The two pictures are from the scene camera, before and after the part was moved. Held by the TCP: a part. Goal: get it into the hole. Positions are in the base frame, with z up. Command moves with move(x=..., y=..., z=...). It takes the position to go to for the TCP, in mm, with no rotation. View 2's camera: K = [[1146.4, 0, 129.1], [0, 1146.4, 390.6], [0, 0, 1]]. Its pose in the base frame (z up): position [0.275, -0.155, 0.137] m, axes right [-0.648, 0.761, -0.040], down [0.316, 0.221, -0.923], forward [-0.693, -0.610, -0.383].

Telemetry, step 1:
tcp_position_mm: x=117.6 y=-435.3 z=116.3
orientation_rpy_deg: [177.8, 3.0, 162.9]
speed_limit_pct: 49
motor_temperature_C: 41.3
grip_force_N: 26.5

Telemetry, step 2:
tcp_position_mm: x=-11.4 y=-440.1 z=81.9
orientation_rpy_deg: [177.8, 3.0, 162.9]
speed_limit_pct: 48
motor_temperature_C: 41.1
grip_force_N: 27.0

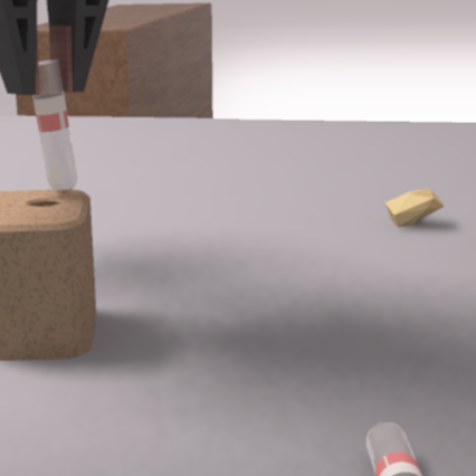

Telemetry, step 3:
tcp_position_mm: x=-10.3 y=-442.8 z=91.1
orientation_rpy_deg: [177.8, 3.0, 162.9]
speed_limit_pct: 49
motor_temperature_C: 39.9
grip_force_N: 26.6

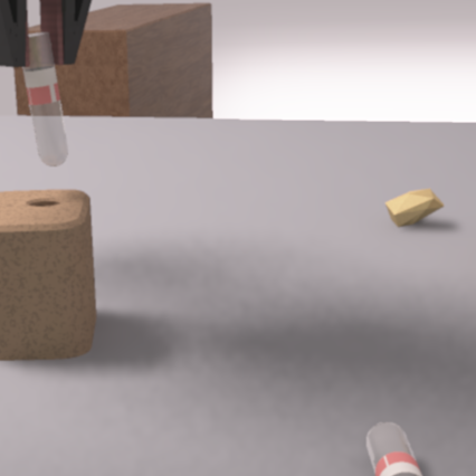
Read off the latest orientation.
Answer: [177.8, 3.0, 162.9]
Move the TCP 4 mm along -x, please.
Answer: move(x=-14.3, y=-442.8, z=91.1)
